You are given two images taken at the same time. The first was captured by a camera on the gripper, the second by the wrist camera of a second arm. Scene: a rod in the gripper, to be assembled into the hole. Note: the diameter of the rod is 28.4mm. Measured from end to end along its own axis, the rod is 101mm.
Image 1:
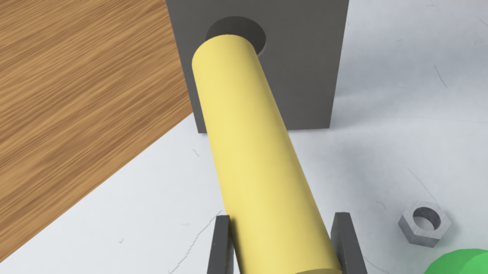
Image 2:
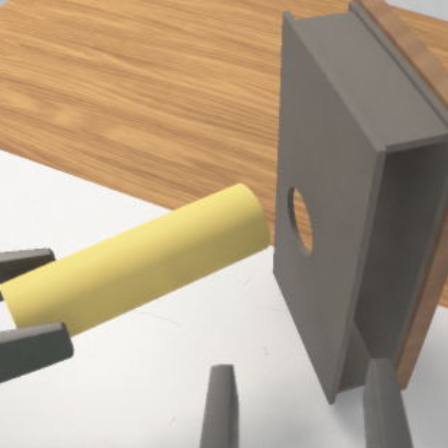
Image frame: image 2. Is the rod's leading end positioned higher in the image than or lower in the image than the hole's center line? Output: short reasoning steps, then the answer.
Tip at x=251, y=216, hole at x=299, y=221
Gap along the axis ≈ 19.1 mm
Pushed straight in, it lands at x=296, y=206
Its miss has a component of 15.6 px toward the top of the picture
Scale that way ≈ 2.46 px/mm
Offset = 15.6 / 2.46 = 6.3 mm
Final answer: higher
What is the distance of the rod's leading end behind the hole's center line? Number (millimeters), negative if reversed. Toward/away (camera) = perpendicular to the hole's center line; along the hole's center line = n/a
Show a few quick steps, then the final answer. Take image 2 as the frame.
Image 2: tip at x=251, y=216, hole at x=299, y=221
Image 1: tip at x=224, y=62, hole at x=236, y=42
Let g be the gap along the axis, d the offset away from image 2's camera, and s the offset downward in image 2
s ≈ -6.3 mm
In image 2 it looks 18.2 mm out along the axis: 0.96 g + 0.27 d = 18.2
In image 1 it looks -4.9 mm across the axis (right is positive): -0.57 d + 0.82 s = -4.9
Solving: g = 19.1 mm, d = -0.5 mm
Final answer: -0.5
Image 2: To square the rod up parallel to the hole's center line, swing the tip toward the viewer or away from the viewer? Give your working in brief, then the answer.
If it were straight, the rod would be seen about 78° from end-on
It's seen about 69° from end-on
Its rear end leans 78 - 69 = 9° toward the viewer, so its tip points away from the viewer
Final answer: toward
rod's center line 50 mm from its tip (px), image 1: x=252, y=150
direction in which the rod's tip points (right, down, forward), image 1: [-0.23, -0.75, 0.62]
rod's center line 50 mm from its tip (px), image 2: x=138, y=266
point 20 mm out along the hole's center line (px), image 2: x=252, y=232
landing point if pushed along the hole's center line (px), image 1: x=225, y=34
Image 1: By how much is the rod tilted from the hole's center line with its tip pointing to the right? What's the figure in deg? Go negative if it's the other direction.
-13
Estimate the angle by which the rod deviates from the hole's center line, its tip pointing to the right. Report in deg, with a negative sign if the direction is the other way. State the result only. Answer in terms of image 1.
-13
